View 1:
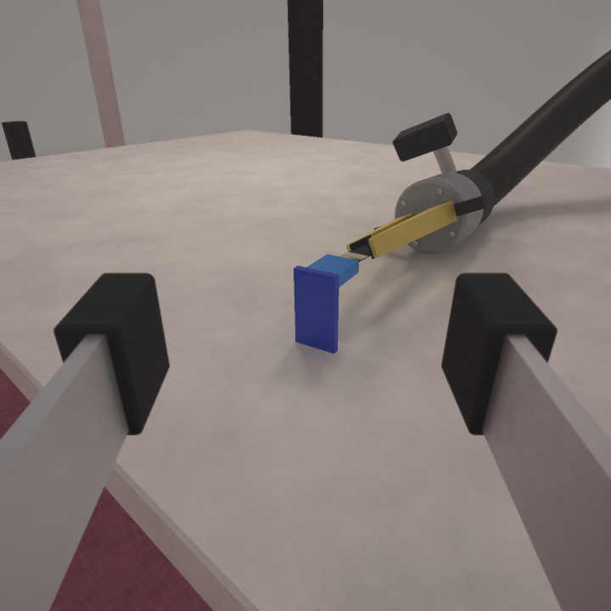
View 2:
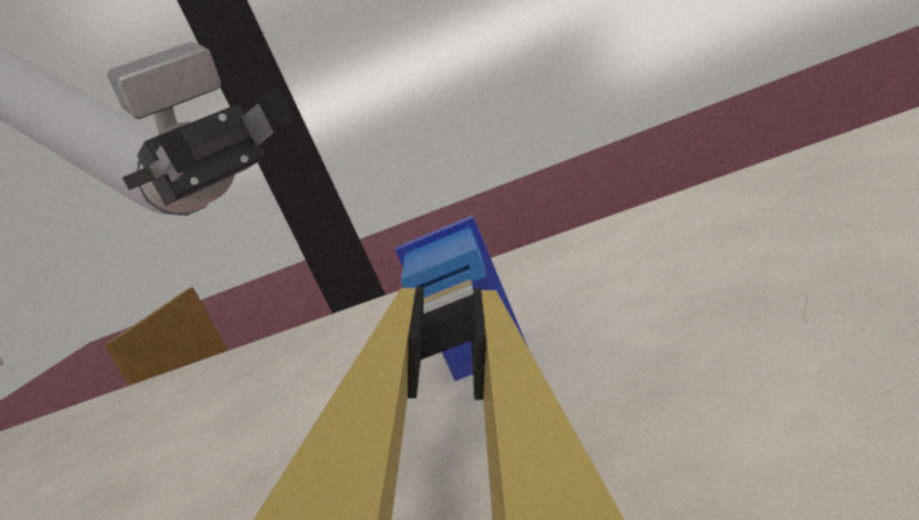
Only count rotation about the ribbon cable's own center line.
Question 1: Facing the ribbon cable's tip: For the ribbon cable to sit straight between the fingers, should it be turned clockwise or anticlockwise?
Anticlockwise

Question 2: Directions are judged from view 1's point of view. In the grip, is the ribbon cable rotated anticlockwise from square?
No

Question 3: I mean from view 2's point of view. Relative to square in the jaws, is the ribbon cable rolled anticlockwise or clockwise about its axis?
Anticlockwise

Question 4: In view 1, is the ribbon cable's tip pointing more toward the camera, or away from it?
Toward

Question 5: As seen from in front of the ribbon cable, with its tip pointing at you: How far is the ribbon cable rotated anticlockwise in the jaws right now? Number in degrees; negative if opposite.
-24

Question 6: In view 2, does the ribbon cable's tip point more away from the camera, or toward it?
Away
